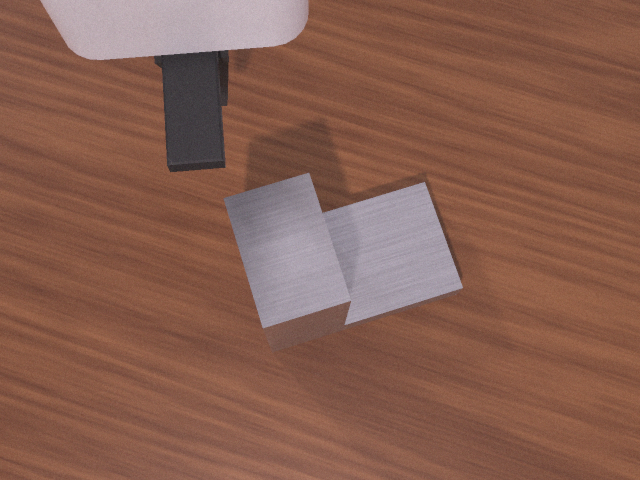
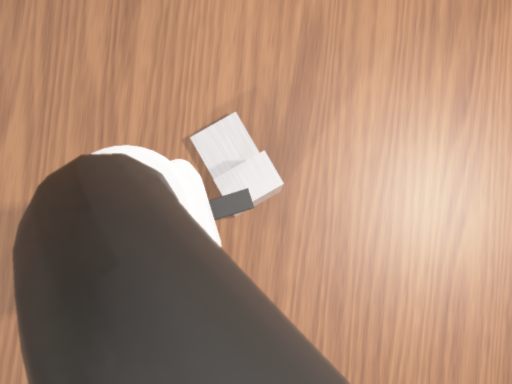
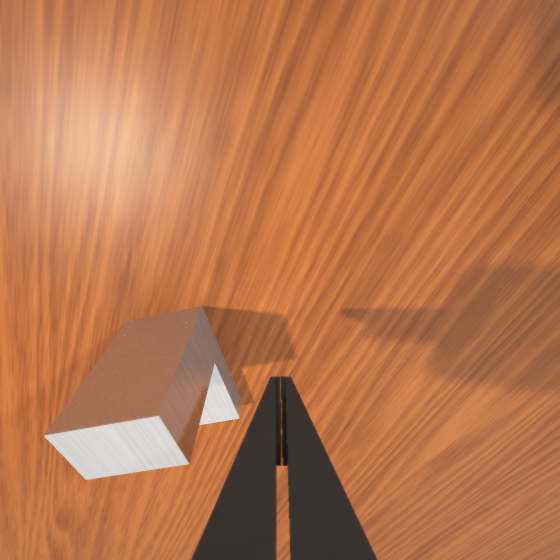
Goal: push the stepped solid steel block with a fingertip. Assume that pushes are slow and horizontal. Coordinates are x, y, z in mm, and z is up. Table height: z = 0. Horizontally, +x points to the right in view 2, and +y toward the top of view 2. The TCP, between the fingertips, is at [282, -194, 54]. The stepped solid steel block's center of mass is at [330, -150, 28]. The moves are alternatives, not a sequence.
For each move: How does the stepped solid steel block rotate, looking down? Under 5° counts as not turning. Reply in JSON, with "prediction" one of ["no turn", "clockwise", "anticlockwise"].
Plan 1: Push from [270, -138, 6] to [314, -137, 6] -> {"prediction": "clockwise"}
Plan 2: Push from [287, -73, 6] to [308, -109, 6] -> {"prediction": "no turn"}
